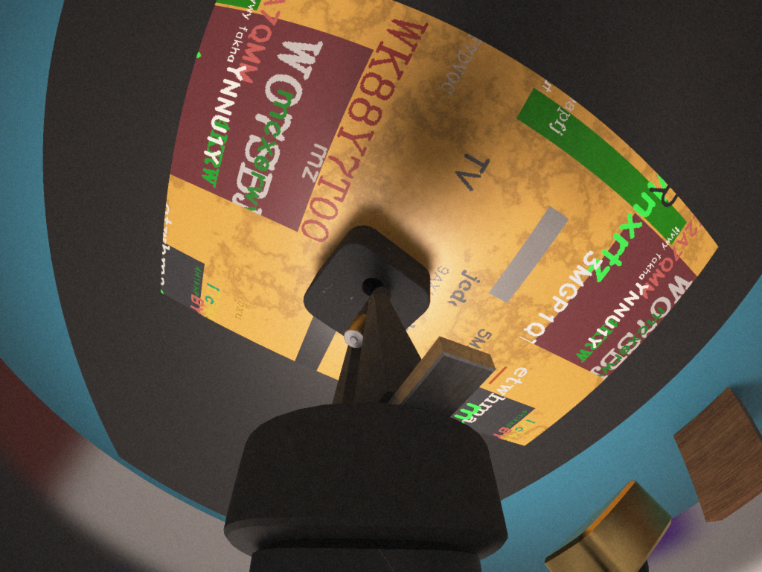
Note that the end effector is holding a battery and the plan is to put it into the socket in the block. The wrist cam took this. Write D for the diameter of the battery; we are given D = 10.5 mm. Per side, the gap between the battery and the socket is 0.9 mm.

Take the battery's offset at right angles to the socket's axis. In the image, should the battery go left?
Yes
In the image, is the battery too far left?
No
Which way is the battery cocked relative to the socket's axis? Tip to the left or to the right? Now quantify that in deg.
10.1 degrees right
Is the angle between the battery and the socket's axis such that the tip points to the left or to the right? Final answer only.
right
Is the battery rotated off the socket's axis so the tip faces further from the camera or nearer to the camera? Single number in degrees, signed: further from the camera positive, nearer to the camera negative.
3.0
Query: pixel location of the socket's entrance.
(372, 287)
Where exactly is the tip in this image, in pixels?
(382, 295)
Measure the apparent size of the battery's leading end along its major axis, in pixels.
18
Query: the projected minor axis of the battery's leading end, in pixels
15
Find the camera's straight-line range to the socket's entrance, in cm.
18.8 cm
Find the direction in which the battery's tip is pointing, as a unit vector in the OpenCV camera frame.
[0.29, -0.42, 0.86]
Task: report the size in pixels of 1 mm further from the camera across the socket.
1.5
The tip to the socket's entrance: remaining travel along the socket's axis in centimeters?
0.4 cm
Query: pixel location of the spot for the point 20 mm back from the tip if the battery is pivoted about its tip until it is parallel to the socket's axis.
(377, 316)
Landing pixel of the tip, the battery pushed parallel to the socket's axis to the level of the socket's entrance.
(383, 291)
